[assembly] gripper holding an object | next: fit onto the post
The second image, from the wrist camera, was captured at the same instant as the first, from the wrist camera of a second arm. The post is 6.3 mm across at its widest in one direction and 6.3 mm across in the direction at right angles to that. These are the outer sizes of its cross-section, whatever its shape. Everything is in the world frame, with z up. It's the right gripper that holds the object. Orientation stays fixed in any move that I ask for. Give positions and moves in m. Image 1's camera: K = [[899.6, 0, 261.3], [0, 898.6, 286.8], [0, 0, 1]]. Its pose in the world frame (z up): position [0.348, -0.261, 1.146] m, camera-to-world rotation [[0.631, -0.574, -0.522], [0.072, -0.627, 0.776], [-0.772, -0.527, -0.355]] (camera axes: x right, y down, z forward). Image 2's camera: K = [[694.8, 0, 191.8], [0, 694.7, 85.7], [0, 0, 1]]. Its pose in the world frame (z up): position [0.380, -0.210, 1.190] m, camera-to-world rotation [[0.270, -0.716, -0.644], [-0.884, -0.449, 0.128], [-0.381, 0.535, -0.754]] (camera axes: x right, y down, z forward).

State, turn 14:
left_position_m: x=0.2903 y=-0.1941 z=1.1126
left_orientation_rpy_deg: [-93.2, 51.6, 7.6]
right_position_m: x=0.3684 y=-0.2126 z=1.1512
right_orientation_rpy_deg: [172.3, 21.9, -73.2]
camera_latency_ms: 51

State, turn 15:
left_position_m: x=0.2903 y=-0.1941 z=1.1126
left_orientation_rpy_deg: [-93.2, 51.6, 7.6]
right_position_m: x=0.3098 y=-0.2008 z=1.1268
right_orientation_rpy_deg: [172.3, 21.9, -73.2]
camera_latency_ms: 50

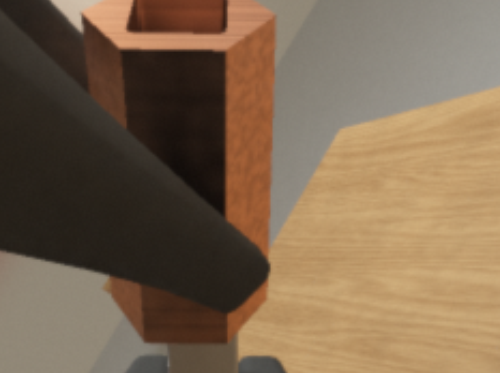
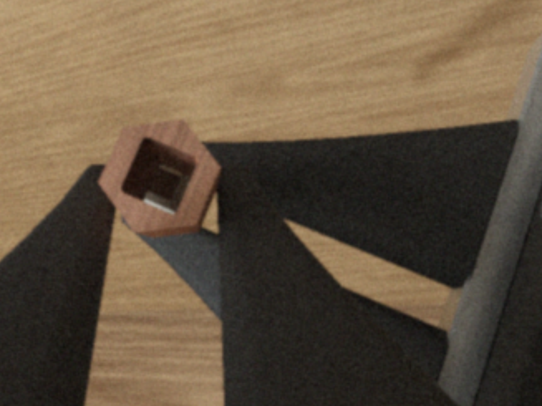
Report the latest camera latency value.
50 ms
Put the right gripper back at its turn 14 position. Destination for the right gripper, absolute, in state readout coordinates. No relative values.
x=0.3684 y=-0.2126 z=1.1512
